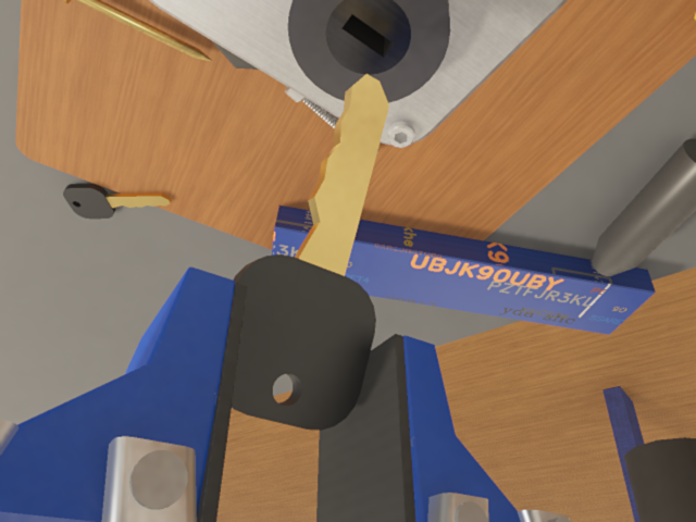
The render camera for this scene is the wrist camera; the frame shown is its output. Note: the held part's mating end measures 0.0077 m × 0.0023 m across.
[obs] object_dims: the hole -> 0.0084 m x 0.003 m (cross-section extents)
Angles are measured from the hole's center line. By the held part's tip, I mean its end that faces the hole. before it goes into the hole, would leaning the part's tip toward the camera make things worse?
yes

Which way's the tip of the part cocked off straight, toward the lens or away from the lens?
Toward

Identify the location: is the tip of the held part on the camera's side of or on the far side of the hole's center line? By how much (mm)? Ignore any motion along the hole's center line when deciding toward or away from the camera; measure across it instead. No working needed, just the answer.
2.0 mm to the far side

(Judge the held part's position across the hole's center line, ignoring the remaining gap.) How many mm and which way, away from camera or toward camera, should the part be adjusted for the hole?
2.0 mm toward the camera.

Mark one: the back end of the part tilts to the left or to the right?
left

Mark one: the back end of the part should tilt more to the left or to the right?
right
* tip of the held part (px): (369, 80)
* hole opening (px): (368, 36)
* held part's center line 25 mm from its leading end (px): (326, 232)
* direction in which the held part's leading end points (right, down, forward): [0.25, -0.94, 0.25]
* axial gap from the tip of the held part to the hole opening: 9.4 mm
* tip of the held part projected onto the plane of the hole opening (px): (371, 48)
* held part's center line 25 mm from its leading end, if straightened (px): (359, 195)
